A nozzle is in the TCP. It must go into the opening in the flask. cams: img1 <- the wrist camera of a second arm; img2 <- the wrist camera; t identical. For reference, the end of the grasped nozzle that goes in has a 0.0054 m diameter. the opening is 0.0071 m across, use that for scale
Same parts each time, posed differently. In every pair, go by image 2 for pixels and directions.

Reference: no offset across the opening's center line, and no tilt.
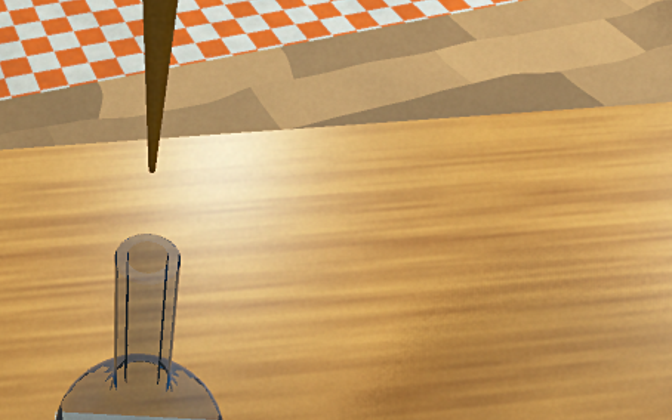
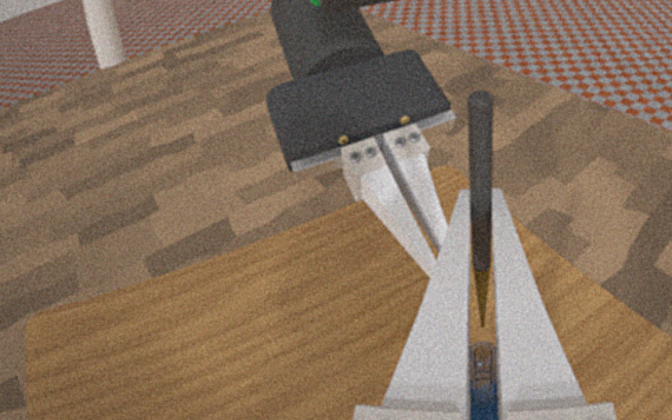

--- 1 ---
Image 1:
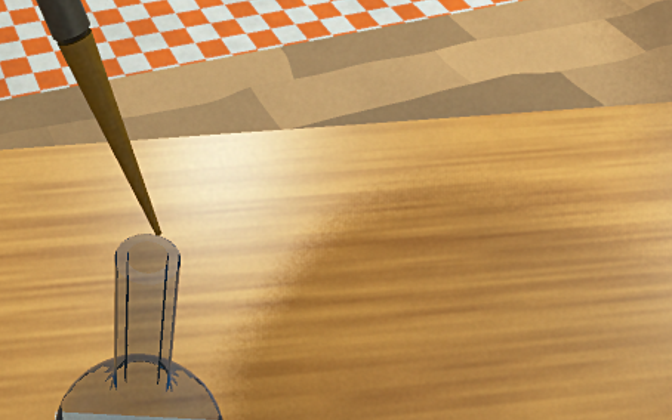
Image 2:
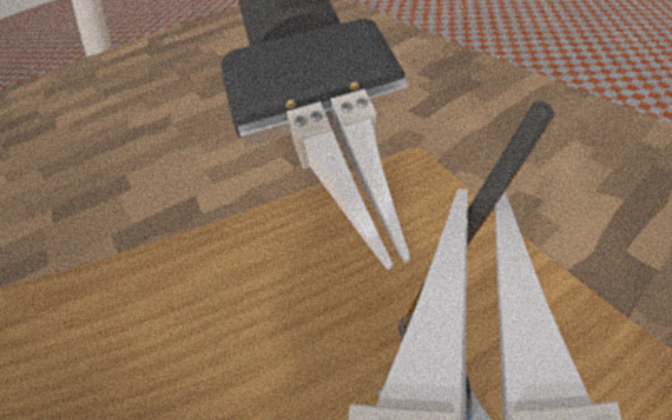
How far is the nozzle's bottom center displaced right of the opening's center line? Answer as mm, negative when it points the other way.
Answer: -1.7
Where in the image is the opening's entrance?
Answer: (413, 325)

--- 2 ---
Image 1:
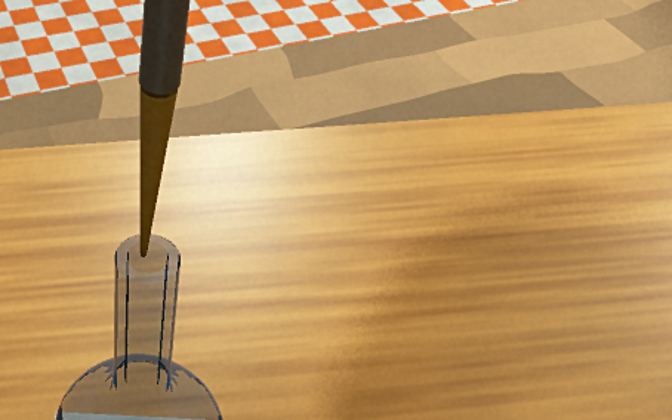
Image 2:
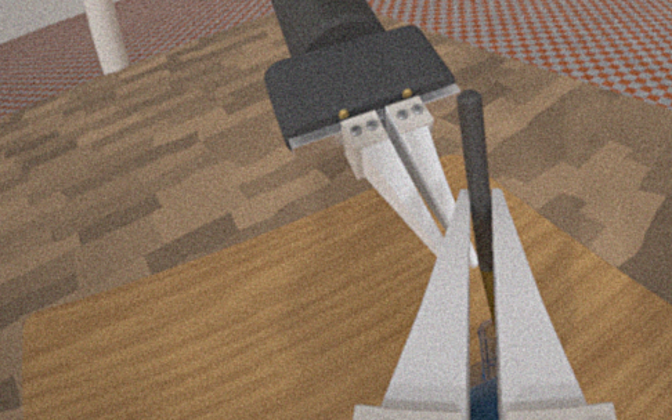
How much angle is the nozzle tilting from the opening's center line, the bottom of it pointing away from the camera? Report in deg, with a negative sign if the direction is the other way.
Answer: 0
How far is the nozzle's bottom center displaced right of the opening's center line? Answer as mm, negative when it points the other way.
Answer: 0.6
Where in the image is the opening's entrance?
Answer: (494, 330)

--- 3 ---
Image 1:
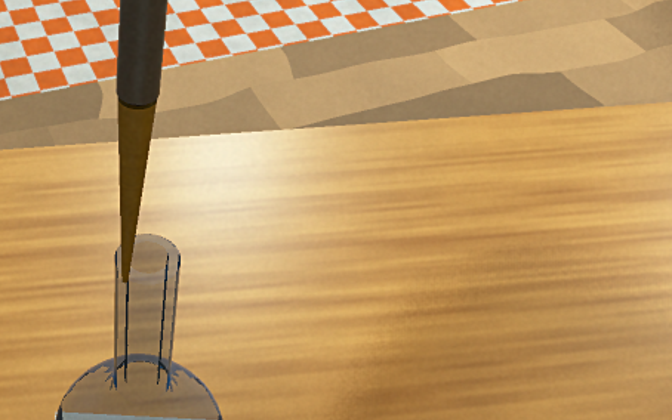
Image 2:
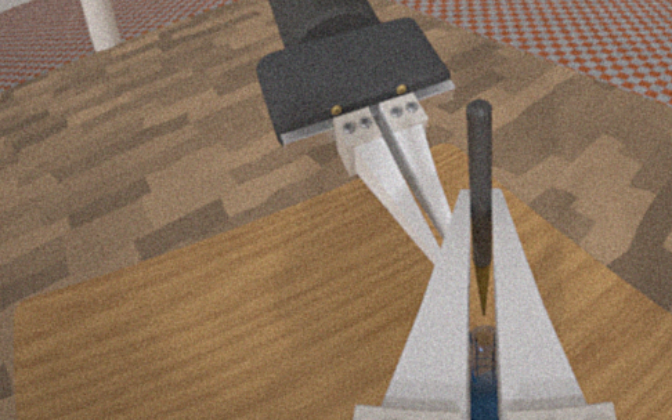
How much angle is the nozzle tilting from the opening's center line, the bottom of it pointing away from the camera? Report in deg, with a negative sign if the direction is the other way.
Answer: 3
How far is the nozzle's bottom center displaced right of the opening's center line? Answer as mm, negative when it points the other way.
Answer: -0.3
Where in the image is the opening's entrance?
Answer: (484, 337)

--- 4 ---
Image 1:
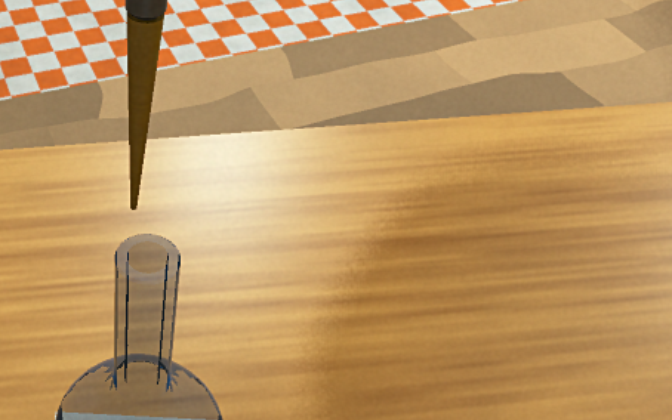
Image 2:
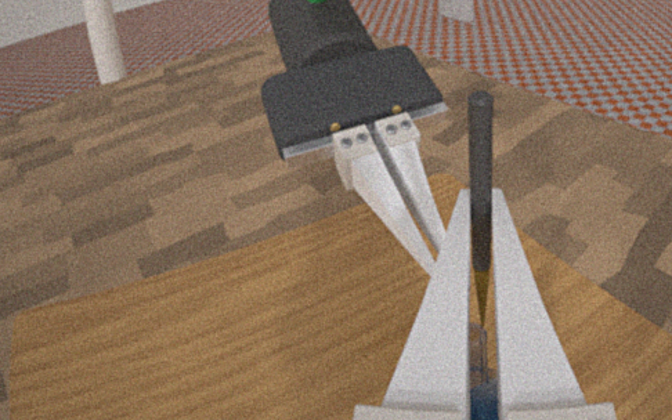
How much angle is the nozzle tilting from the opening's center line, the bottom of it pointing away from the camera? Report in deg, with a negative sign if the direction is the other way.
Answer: 4
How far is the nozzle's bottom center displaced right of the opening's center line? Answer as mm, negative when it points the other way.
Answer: 4.2
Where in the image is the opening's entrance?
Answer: (471, 333)

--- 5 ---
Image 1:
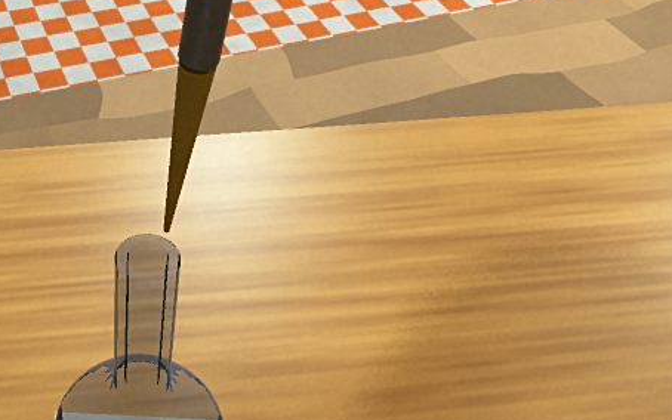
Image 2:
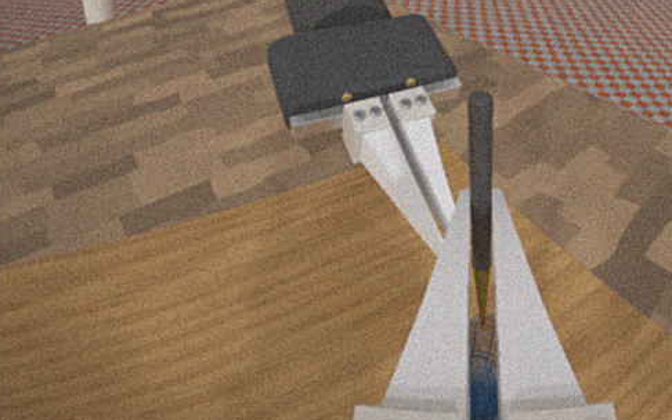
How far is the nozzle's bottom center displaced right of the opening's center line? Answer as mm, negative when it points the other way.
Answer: -0.9
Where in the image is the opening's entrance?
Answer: (485, 324)
